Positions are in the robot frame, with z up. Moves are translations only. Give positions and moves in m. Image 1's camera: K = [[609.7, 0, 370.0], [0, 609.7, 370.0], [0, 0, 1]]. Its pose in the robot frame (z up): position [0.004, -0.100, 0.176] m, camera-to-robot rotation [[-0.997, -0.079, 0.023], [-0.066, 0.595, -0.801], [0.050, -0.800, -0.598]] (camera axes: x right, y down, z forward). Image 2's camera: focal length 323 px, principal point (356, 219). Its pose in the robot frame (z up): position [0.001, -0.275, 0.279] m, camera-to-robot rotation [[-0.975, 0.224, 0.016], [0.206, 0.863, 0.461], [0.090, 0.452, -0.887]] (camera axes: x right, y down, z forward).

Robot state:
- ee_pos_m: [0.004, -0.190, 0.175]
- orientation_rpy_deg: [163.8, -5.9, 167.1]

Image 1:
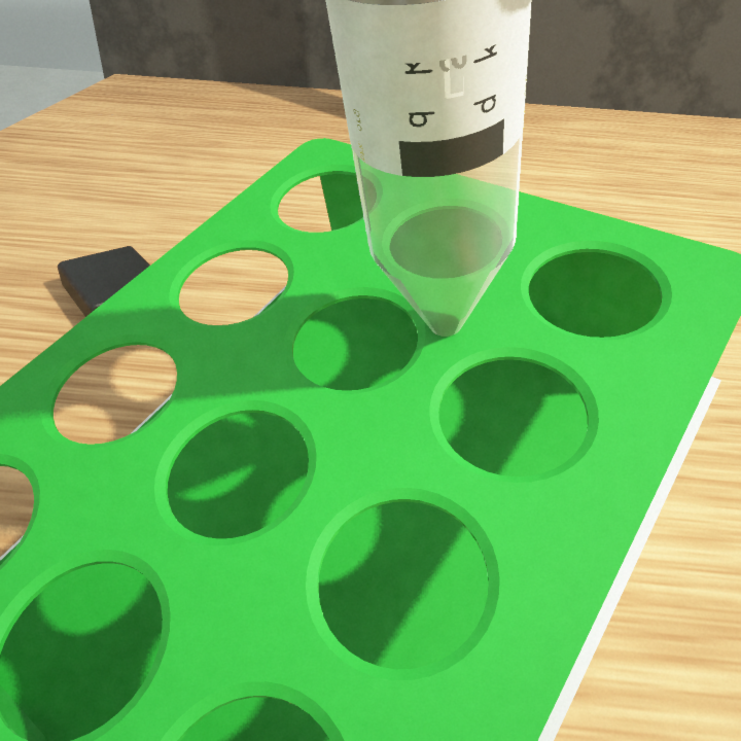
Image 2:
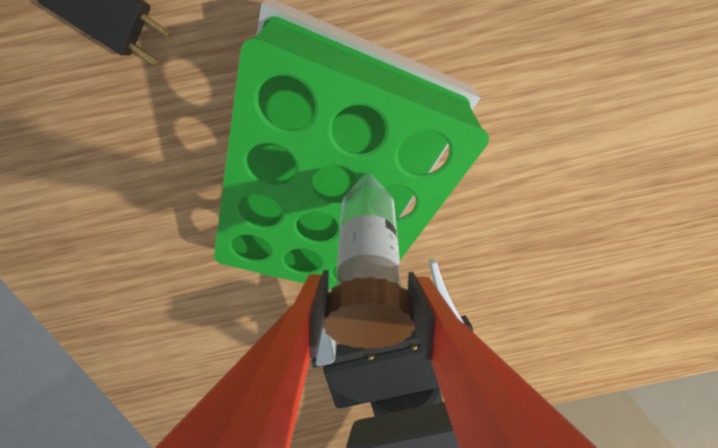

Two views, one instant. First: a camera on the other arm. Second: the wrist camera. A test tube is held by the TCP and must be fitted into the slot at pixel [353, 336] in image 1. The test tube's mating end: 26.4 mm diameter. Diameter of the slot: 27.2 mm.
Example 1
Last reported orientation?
[163.8, -5.9, 167.1]
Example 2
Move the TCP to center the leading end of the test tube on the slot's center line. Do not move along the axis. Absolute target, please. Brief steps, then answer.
Now at [0.004, -0.190, 0.175]
Move by [0.019, 0.002, -0.004]
x: 0.004 + 0.019 = 0.023
y: -0.190 + 0.002 = -0.188
z: 0.175 - 0.004 = 0.171
=> [0.023, -0.188, 0.171]
